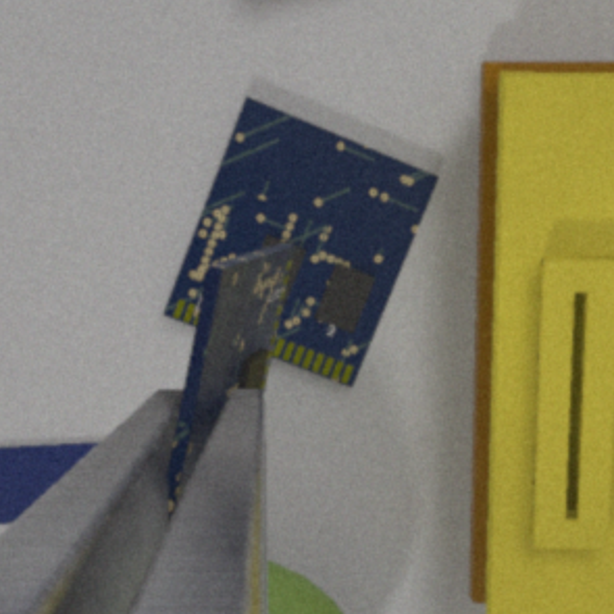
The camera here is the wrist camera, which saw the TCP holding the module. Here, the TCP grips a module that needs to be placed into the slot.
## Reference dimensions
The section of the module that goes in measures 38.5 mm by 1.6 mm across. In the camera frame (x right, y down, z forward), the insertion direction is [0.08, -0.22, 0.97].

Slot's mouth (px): (575, 408)
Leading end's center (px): (260, 385)
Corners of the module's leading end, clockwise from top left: (283, 243), (295, 246), (237, 521), (226, 518)
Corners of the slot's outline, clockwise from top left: (574, 292), (586, 292), (577, 519), (565, 519)
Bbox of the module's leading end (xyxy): [226, 243, 295, 521]
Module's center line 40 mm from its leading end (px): (186, 443)
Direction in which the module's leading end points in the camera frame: [0.12, -0.18, 0.98]
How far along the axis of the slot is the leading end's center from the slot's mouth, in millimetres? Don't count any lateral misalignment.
Unclear from nearly end-on: probably 32 to 56 mm. A side view would settle it.
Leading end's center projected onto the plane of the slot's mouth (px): (306, 328)
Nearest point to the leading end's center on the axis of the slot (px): (598, 486)
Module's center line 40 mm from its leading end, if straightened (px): (199, 459)
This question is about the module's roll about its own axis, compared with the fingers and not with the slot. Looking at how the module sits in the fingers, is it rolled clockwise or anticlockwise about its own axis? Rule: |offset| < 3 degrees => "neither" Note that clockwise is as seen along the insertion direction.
Clockwise
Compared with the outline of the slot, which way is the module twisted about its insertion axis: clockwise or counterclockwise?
It's twisted clockwise.
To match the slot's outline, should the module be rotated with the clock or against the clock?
against
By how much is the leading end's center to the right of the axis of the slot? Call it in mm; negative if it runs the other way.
-45.3
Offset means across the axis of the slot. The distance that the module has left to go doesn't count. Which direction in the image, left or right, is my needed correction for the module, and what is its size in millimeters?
Right, 45.3 mm
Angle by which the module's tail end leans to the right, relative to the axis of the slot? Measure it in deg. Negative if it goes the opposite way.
-2
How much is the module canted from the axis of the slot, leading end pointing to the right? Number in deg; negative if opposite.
2
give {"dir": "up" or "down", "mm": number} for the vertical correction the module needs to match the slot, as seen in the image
{"dir": "down", "mm": 12.9}
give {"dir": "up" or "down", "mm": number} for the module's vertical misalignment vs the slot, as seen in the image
{"dir": "up", "mm": 12.9}
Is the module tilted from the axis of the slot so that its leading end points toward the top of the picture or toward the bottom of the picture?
Down
